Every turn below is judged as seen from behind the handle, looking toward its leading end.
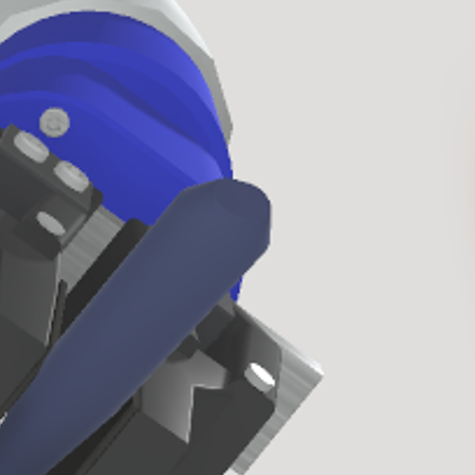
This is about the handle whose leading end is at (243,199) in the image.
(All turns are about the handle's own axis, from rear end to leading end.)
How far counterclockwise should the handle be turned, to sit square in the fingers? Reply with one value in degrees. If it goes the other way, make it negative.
24
